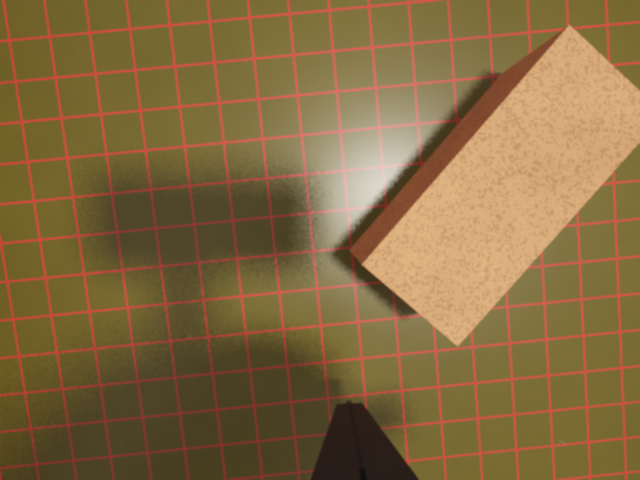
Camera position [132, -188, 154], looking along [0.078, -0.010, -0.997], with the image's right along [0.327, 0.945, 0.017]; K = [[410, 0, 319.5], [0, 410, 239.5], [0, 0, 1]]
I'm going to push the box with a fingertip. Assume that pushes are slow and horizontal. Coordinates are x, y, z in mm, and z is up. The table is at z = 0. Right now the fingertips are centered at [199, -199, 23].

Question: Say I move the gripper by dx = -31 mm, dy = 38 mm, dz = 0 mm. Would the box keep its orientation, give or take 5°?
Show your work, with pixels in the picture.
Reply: The push goes from [349, 413] to [427, 287].
In the picture, it goes mostly up.
The center of mass is at [482, 192].
The push's line passes through the center of mass.
Pushing up, through the center of mass, slides it with almost no turn.
Answer: Yes.

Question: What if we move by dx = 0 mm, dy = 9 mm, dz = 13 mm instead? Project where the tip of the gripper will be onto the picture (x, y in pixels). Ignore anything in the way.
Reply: [381, 424]

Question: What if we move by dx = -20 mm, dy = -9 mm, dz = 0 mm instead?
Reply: [304, 366]

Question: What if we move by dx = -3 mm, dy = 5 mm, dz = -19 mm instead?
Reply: [354, 376]

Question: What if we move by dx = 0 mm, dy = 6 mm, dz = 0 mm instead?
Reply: [365, 407]
